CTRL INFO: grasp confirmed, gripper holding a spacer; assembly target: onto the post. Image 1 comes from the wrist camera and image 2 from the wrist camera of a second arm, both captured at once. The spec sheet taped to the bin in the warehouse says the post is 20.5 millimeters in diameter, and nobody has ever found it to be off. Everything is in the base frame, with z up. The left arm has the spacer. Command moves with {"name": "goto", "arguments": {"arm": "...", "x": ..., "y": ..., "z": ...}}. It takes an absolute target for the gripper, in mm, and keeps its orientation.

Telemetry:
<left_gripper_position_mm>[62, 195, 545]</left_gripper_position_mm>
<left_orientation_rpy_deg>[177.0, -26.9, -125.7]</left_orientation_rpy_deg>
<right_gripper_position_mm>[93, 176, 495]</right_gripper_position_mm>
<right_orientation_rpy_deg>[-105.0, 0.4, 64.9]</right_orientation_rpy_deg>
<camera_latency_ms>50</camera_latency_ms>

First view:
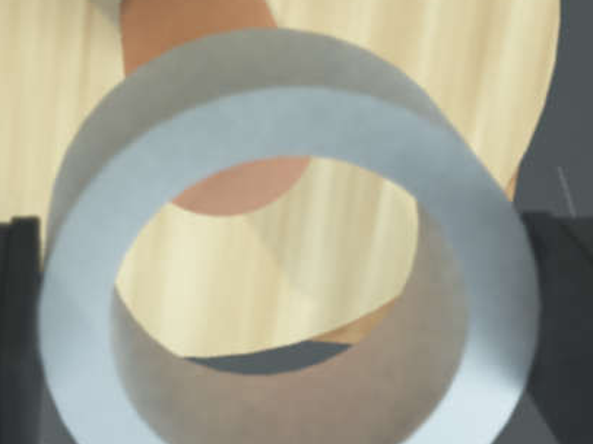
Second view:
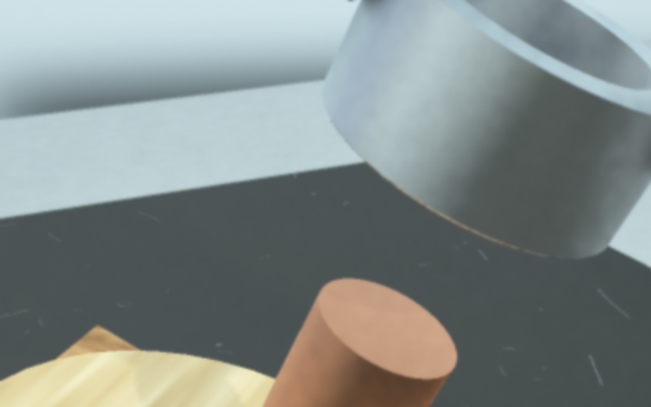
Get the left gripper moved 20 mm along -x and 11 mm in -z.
{"name": "goto", "arguments": {"arm": "left", "x": 42, "y": 195, "z": 534}}
